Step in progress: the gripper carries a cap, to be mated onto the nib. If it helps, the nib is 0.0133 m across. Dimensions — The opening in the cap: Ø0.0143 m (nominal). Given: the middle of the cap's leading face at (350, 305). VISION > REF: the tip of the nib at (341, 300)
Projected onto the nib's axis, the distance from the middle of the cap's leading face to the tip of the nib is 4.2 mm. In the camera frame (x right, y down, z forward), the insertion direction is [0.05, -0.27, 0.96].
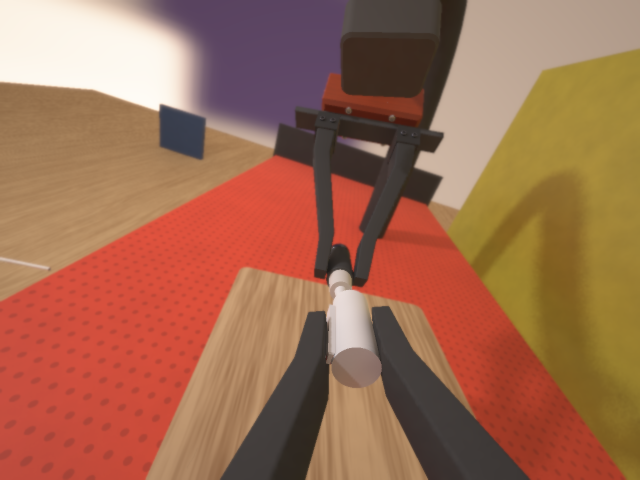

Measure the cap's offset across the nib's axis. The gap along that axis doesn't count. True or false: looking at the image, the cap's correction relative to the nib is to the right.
False

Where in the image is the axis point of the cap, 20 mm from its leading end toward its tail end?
(352, 330)

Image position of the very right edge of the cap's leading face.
(367, 304)

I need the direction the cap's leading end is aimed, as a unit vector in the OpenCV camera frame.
[0.06, -0.29, 0.95]

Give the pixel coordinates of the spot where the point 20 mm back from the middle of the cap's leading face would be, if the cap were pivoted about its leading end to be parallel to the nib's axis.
(353, 330)

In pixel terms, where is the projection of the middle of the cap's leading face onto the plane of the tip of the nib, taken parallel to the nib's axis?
(349, 300)

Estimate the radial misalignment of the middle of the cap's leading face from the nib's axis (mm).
4.2 mm
